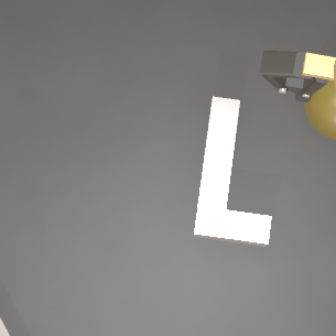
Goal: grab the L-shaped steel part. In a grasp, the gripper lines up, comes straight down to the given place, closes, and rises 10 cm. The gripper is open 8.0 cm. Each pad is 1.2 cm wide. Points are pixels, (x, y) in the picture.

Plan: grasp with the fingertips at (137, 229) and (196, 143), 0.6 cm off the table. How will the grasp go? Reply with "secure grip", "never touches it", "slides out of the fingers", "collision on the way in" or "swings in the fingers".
collision on the way in
